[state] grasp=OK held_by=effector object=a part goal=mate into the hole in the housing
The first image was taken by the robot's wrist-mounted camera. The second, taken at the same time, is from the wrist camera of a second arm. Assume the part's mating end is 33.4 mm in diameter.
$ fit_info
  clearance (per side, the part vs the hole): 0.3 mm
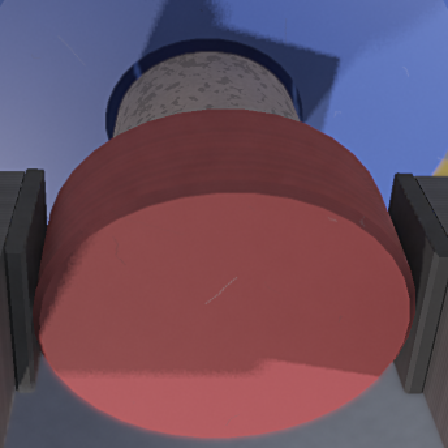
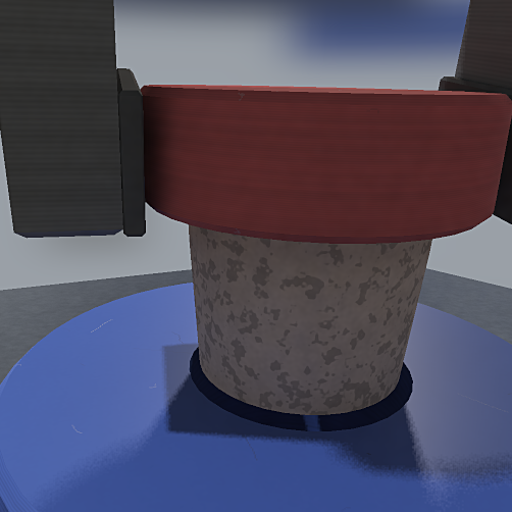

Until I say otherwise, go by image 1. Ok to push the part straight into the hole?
Yes. It's lined up and straight, so push it straight in.
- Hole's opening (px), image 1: (204, 123)
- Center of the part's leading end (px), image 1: (205, 127)
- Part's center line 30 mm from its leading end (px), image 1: (218, 268)
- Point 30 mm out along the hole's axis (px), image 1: (216, 260)
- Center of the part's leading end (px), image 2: (297, 359)
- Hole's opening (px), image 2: (298, 365)
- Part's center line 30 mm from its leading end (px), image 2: (311, 162)
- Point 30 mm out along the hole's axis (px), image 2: (313, 171)
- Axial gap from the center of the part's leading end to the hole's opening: 1.1 mm
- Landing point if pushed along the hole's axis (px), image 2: (297, 365)
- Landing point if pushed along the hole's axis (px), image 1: (205, 123)
